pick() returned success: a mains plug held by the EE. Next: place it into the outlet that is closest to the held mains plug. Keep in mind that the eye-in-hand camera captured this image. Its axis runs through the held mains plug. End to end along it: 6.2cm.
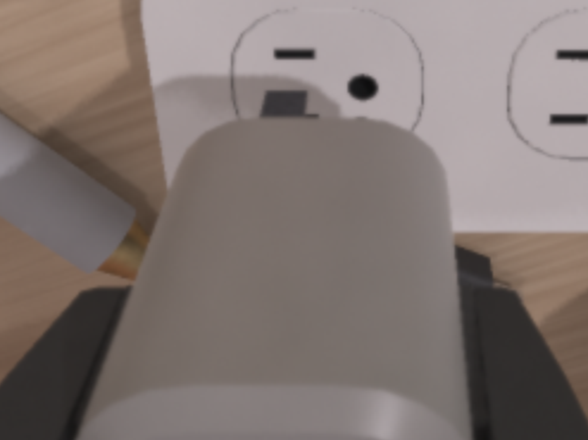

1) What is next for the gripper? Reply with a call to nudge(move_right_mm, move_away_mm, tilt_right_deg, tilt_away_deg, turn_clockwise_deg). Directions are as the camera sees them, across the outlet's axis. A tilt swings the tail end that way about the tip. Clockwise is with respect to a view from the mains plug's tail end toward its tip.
nudge(-0.1, -0.1, 0, 0, 0)
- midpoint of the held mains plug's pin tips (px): (322, 127)
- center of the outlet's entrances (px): (327, 87)
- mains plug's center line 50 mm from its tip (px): (286, 408)
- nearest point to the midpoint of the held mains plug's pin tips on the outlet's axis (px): (322, 126)
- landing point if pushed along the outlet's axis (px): (327, 88)
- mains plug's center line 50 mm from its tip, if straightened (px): (286, 408)
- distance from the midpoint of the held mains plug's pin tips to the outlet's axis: 0.2 mm
